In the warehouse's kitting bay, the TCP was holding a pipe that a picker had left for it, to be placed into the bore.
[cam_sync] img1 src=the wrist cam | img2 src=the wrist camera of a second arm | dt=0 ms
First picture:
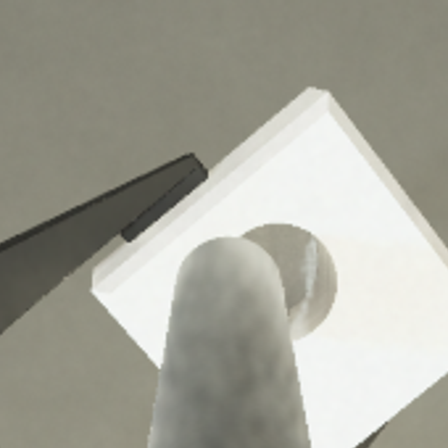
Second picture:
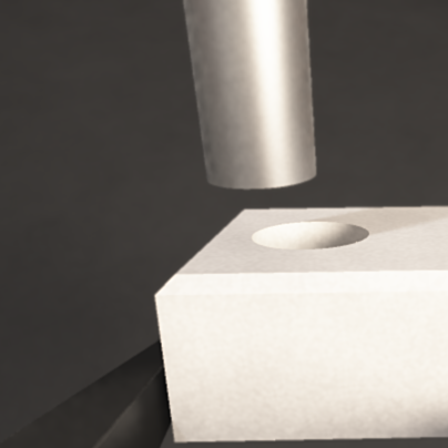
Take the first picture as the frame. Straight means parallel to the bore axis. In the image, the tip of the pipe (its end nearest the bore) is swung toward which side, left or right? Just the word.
right
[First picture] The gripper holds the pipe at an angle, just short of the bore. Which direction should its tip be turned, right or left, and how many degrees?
Left, 5 degrees
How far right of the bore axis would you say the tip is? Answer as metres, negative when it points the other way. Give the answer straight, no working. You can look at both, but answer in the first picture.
-0.0082
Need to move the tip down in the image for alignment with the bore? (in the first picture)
Yes
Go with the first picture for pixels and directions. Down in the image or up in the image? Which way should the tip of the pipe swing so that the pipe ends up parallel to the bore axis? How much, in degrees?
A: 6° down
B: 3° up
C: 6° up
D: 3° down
D
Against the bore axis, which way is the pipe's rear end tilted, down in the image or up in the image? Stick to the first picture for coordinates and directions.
Down
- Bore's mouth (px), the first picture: (277, 284)
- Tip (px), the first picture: (228, 289)
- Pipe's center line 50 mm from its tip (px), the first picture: (229, 397)
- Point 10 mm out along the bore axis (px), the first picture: (285, 296)
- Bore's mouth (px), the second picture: (311, 234)
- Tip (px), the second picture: (262, 175)
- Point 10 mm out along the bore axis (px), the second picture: (308, 171)
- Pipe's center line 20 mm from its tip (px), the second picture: (248, 23)
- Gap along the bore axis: 0.0102 m
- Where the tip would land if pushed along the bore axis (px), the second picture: (267, 243)
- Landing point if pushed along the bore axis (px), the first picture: (223, 277)
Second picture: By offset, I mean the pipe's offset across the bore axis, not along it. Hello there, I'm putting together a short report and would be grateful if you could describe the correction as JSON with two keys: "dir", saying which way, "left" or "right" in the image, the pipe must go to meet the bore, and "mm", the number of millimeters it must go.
{"dir": "right", "mm": 6.8}
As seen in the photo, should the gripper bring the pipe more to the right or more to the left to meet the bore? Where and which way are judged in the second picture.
It should bring it more to the right.
